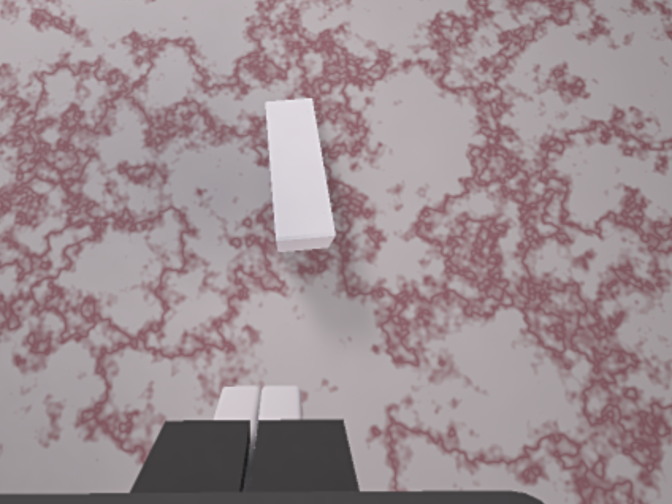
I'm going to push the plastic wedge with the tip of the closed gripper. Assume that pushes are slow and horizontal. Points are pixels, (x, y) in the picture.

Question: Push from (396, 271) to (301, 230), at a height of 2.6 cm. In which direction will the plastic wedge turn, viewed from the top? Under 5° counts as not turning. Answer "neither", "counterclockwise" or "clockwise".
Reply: clockwise

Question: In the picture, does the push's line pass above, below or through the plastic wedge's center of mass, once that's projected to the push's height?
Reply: Below it

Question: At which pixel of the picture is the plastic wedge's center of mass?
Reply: (298, 188)
